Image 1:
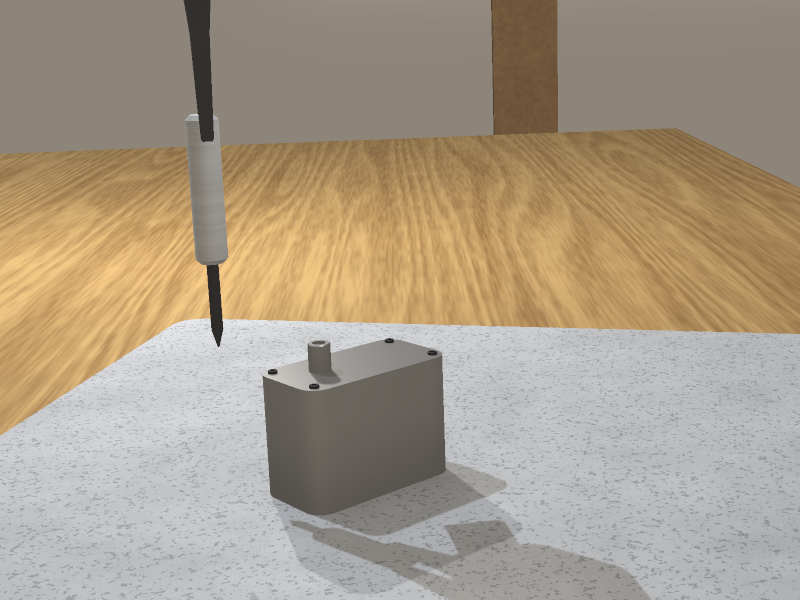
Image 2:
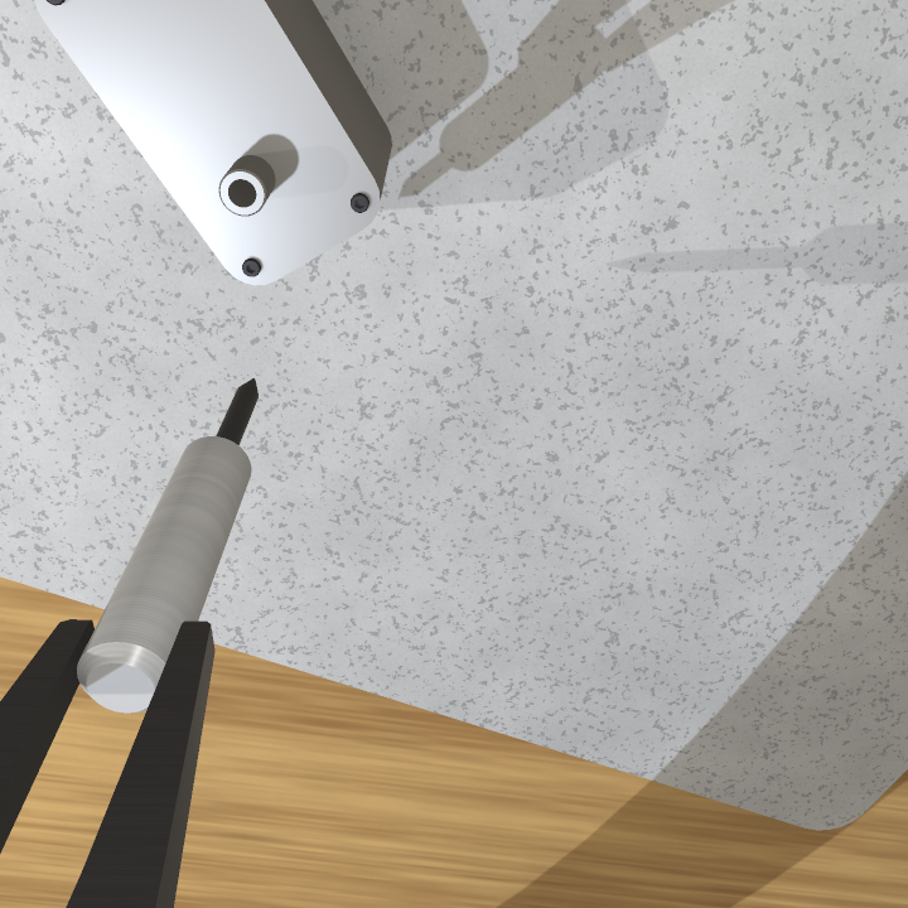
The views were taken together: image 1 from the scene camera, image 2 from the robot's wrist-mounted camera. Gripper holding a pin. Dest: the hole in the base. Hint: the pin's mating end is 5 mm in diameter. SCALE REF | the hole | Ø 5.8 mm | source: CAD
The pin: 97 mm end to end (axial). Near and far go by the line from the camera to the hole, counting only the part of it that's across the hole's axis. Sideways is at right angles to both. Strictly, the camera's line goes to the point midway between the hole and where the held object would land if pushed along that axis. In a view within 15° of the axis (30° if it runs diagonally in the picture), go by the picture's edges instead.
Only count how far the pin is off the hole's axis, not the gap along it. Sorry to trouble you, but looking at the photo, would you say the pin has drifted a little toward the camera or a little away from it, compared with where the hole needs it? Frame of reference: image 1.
toward

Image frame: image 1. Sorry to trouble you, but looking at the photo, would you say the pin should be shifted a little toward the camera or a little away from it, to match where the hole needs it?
away

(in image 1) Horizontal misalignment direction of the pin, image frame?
left
